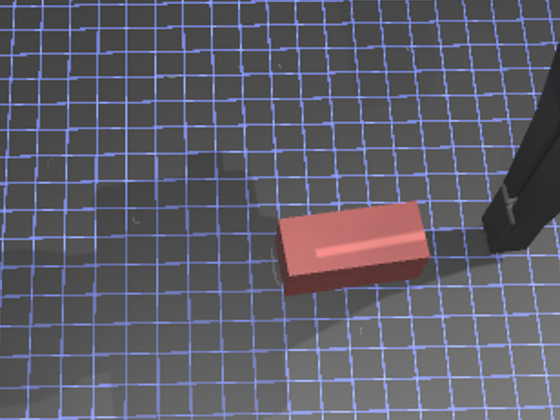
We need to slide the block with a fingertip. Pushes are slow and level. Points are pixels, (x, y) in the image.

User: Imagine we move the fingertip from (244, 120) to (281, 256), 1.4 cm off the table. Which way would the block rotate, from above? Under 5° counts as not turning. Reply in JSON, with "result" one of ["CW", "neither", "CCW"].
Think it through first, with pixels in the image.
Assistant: In the image, it goes mostly down.
The center of mass is at (349, 249). Projected to the push's height, it's at (351, 244).
The push's line passes left of the center of mass.
Pushing down, left of the center of mass, turns it counterclockwise.
Answer: {"result": "CCW"}
